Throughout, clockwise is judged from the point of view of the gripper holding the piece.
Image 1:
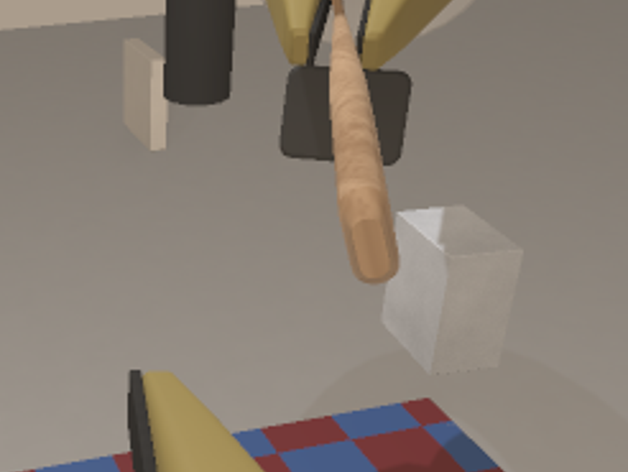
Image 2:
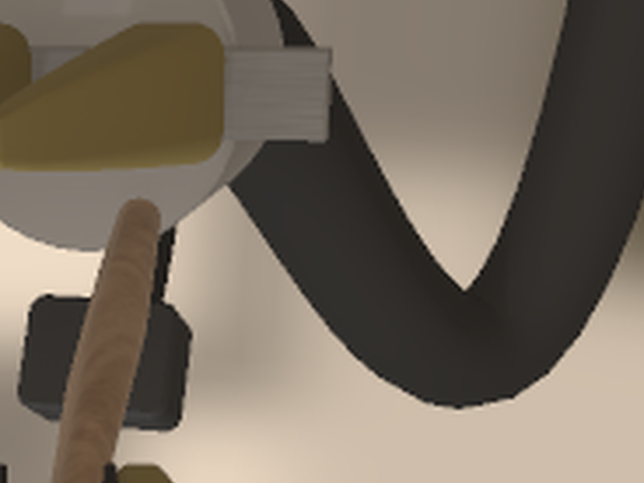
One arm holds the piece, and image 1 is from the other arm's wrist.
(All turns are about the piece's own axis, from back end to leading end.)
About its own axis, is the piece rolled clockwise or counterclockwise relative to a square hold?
Clockwise
